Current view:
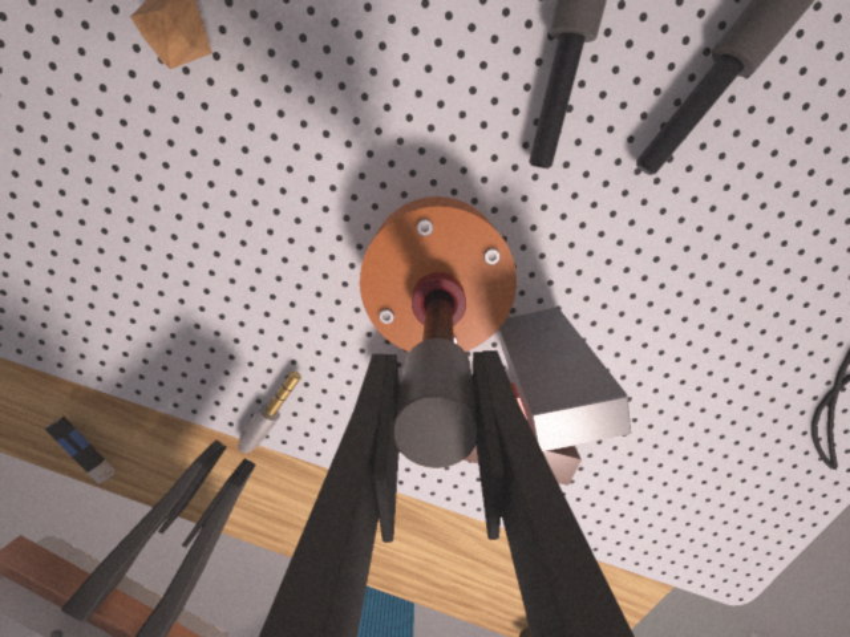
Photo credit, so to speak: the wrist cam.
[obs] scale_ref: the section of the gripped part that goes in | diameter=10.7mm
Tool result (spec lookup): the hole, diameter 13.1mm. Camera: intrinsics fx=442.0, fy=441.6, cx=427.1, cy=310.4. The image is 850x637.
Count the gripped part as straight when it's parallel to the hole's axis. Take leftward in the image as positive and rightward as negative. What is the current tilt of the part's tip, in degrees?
-2°
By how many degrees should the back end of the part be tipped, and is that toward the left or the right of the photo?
2°, toward the right.
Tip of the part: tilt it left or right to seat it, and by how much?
Left by 2°
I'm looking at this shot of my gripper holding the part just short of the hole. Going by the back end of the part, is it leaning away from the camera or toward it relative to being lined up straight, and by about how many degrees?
Toward the camera, 2°
